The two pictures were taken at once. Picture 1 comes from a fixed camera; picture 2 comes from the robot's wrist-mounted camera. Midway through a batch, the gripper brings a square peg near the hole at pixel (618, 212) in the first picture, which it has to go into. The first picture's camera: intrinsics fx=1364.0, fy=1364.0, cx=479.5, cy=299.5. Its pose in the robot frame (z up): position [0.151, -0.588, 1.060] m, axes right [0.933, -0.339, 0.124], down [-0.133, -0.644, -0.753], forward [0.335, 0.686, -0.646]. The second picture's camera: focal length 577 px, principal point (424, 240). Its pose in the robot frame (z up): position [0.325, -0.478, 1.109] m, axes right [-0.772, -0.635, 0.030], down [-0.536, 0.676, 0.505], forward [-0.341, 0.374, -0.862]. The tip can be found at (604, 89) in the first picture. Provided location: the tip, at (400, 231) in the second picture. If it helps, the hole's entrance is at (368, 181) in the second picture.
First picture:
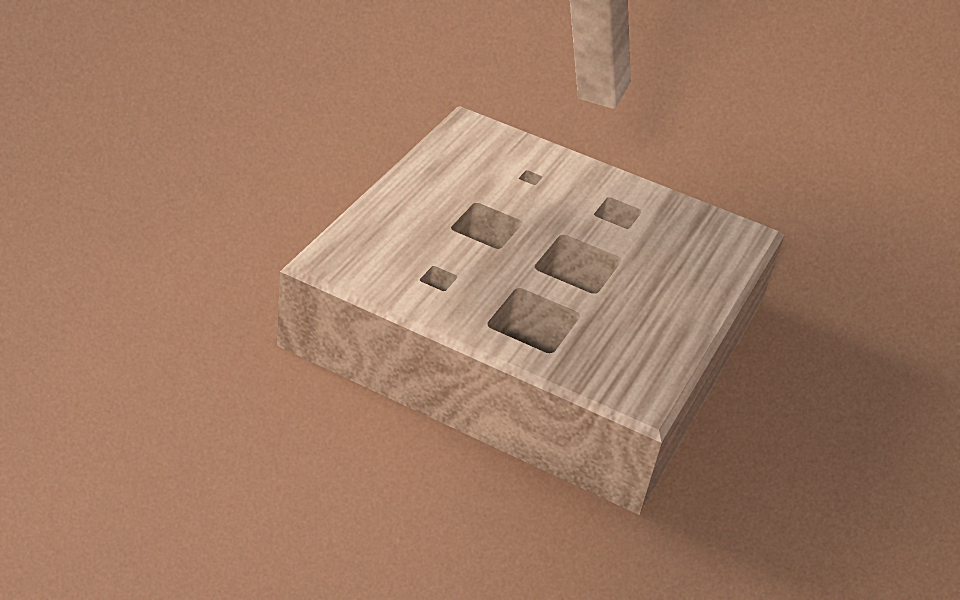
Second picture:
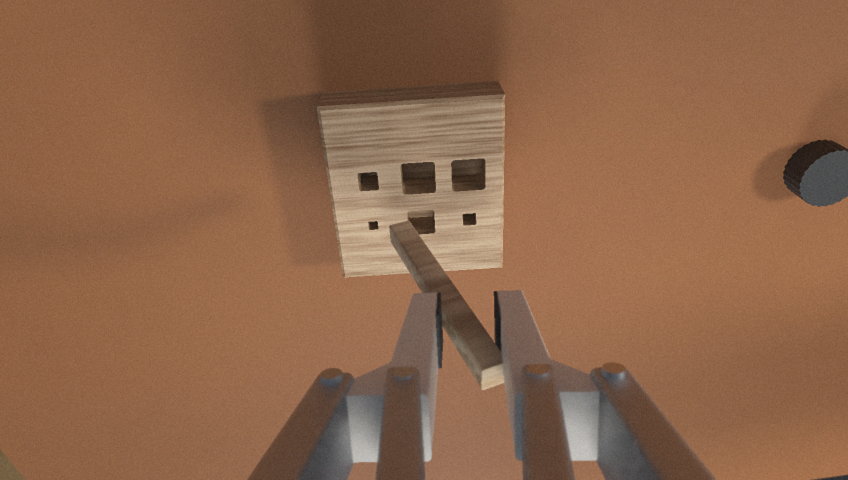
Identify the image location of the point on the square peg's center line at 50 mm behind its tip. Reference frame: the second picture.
(458, 320)

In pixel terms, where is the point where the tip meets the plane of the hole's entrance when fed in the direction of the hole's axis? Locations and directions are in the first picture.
(572, 235)

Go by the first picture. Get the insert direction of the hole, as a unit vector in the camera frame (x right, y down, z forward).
[-0.12, 0.75, 0.65]

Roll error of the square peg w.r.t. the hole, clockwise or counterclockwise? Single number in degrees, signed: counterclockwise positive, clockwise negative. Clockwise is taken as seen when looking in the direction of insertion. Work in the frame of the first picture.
0.6

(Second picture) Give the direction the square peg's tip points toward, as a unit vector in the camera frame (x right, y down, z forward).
[-0.37, -0.53, 0.76]

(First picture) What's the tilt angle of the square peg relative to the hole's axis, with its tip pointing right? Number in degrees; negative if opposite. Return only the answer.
10.3

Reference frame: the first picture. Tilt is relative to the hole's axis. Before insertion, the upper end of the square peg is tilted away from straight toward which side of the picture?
Left

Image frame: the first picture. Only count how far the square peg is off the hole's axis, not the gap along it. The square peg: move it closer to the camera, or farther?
Farther

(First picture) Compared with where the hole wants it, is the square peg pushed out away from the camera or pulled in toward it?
Pulled in

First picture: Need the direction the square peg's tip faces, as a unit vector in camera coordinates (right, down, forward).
[0.12, 0.56, 0.82]

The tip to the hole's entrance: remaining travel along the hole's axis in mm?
34.7 mm

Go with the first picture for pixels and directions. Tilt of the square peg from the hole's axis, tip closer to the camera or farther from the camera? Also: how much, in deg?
Farther, 17.9 degrees

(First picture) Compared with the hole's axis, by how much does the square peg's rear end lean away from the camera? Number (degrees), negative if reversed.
-17.9

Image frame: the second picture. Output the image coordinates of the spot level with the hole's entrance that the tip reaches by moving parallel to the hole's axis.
(400, 190)

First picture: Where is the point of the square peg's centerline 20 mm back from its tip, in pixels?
(599, 10)

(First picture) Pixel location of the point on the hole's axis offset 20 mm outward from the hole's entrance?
(637, 132)

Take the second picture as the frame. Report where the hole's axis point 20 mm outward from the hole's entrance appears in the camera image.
(365, 203)
